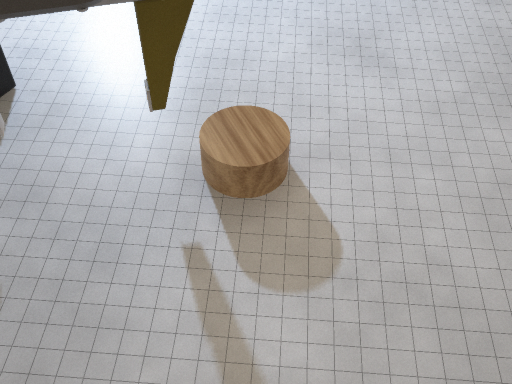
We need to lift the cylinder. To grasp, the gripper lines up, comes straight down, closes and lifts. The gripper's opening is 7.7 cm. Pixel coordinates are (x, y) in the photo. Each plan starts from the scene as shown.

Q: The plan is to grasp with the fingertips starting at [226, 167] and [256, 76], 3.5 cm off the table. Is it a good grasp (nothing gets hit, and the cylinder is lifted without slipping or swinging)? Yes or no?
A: No

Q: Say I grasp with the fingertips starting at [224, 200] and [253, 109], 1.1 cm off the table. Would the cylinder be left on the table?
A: No.

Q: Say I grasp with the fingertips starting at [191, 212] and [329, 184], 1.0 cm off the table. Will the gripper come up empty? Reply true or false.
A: true

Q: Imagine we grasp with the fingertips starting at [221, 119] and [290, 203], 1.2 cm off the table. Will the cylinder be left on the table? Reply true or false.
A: false

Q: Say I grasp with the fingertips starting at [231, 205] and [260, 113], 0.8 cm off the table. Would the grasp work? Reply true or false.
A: true

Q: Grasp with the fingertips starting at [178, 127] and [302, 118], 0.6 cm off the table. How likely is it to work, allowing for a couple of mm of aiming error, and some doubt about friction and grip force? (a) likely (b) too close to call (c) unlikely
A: c

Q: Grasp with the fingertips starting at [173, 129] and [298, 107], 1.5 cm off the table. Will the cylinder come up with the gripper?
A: No.

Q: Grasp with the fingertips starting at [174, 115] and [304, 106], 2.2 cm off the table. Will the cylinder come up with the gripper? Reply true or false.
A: false

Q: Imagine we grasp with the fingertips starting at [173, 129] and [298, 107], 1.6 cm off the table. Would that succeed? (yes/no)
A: no
